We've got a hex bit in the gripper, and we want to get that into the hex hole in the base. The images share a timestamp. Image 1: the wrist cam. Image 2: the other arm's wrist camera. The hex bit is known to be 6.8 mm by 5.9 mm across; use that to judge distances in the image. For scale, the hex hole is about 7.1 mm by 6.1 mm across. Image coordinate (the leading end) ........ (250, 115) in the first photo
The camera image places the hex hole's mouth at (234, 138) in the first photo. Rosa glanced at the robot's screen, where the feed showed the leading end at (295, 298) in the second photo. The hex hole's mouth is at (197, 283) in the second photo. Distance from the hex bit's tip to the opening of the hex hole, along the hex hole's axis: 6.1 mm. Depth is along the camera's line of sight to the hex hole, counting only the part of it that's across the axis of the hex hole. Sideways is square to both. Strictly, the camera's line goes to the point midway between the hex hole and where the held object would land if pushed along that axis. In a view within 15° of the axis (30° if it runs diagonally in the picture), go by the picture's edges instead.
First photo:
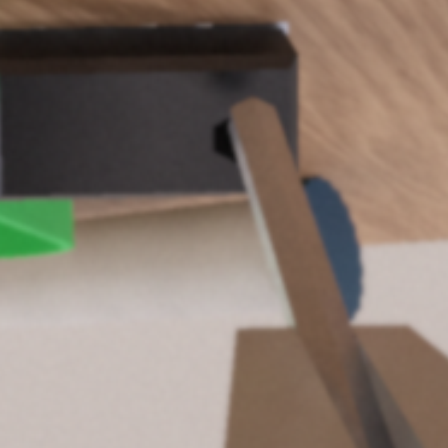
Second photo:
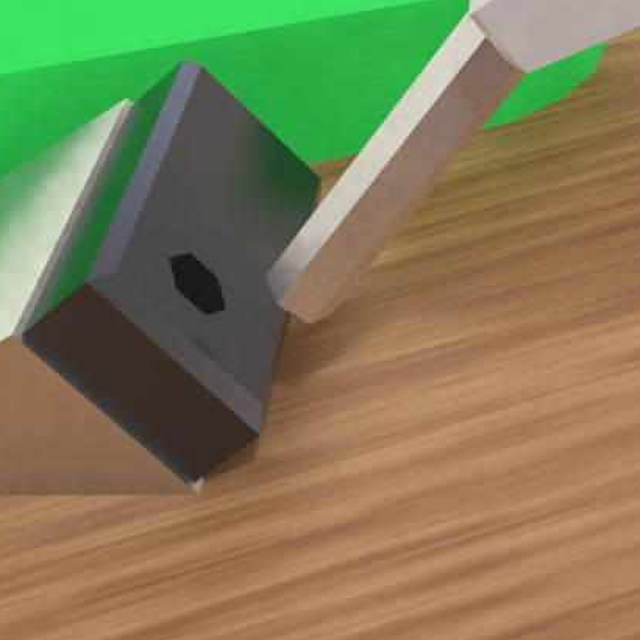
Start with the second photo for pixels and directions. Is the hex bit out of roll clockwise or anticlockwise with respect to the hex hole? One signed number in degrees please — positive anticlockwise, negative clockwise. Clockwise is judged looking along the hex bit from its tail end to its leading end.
0

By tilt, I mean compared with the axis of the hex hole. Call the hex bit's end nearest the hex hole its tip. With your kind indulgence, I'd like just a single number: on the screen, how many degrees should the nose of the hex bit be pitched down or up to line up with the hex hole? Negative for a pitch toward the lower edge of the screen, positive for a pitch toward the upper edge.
+12°

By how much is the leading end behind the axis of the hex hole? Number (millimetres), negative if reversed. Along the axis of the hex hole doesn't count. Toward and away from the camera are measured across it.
1.3

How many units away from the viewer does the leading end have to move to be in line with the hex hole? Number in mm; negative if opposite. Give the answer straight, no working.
-1.3

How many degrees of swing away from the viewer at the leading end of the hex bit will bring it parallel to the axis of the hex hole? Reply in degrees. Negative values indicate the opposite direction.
-4

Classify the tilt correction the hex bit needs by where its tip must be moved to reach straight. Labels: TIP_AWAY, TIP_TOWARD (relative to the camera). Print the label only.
TIP_TOWARD
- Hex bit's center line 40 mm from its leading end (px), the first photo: (341, 396)
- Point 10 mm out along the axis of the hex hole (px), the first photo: (251, 178)
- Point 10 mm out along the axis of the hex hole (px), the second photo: (276, 220)
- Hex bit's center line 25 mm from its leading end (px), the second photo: (459, 90)
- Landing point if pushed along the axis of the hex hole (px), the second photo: (247, 335)
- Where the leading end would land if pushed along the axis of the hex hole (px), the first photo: (240, 93)

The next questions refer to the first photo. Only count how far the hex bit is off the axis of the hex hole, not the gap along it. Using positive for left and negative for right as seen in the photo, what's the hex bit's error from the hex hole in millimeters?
-3.2 mm

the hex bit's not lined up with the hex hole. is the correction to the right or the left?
to the left
